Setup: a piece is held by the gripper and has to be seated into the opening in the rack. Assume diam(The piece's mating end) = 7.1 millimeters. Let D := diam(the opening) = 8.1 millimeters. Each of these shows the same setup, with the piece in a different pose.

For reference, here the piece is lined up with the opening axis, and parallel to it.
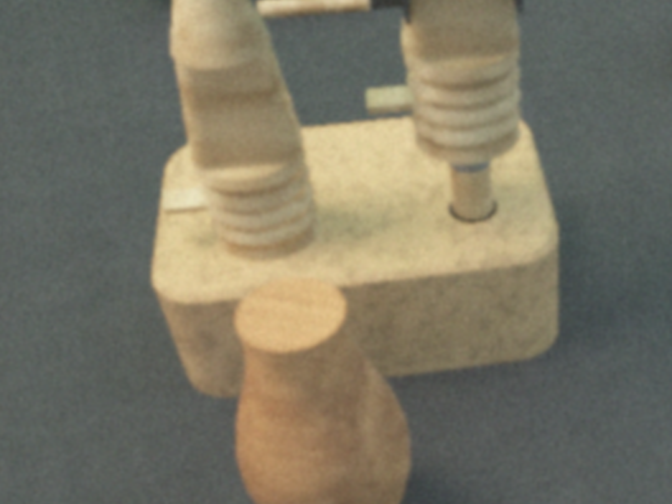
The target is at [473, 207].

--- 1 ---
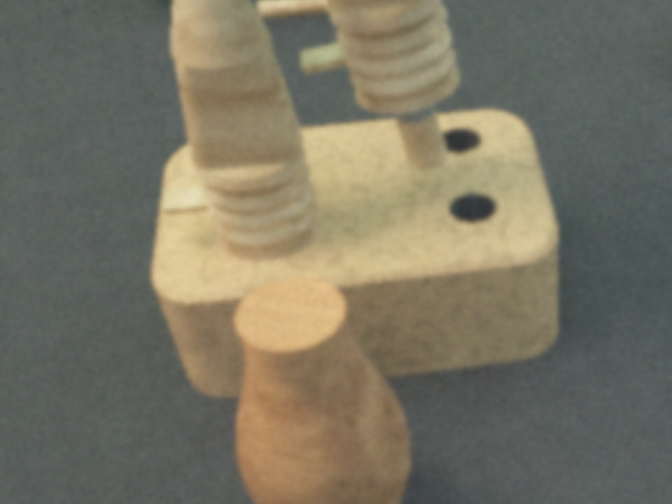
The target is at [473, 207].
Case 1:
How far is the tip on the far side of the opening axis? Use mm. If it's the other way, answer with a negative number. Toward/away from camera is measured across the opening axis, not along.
8.9
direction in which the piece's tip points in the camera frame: [0.14, 0.66, 0.74]
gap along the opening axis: 4.8 mm

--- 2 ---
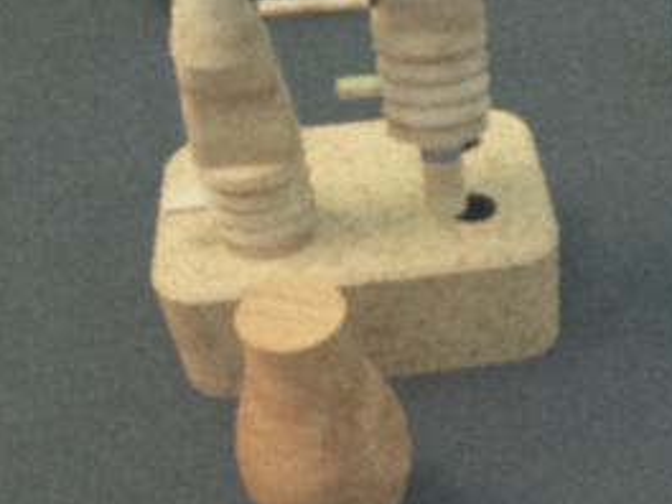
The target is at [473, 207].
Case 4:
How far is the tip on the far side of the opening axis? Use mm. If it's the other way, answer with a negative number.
-0.5
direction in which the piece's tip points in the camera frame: [0.03, 0.81, 0.59]
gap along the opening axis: 0.8 mm

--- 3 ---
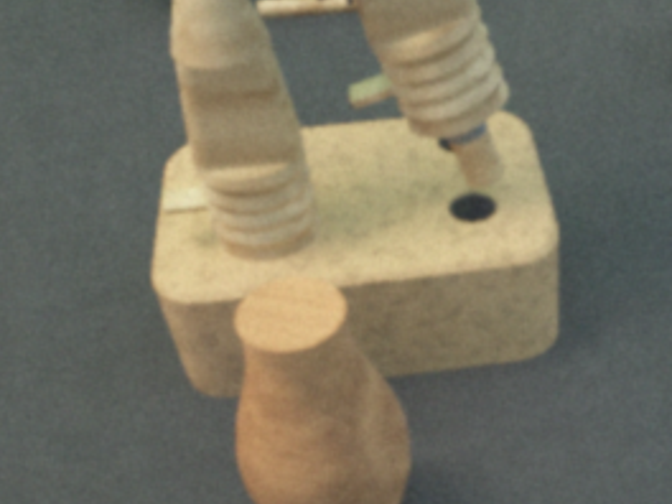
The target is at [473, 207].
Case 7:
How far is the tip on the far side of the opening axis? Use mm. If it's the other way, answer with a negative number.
4.6
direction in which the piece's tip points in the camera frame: [0.28, 0.64, 0.72]
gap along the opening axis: 3.2 mm
